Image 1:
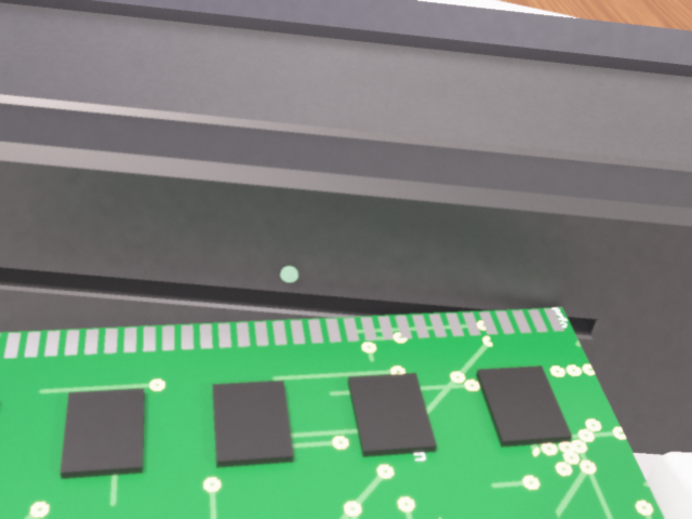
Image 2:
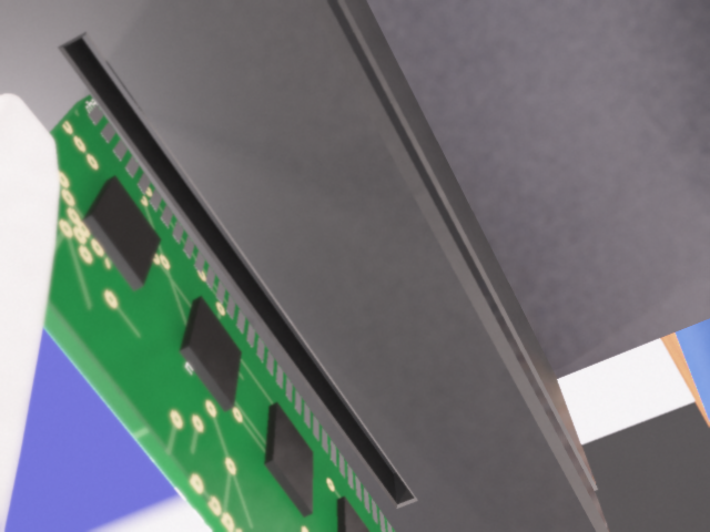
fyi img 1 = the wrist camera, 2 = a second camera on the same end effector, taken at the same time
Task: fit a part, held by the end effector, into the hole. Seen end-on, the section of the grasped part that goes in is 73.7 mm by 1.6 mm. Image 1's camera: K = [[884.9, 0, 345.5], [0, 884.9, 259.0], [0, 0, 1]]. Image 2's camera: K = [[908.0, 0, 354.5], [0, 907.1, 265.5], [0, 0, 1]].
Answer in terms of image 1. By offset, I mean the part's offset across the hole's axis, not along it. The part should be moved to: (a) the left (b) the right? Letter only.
b

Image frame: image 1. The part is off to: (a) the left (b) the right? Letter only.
a

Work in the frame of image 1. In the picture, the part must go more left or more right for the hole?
More right

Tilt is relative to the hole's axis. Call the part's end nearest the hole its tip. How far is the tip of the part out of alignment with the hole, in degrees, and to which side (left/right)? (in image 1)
9.0 degrees, left

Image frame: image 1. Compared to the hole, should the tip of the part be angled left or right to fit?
Right.

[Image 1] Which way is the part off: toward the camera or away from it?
Toward the camera, 1 mm.

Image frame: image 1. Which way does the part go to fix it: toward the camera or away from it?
Away from the camera, 1 mm.

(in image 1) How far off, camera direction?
1 mm too close to the camera.

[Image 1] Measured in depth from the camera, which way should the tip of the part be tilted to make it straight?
Away from the camera

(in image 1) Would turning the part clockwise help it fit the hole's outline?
Yes.

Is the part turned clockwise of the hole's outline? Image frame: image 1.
No.

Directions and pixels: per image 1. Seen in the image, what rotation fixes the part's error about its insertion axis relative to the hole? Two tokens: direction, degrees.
clockwise 1.8
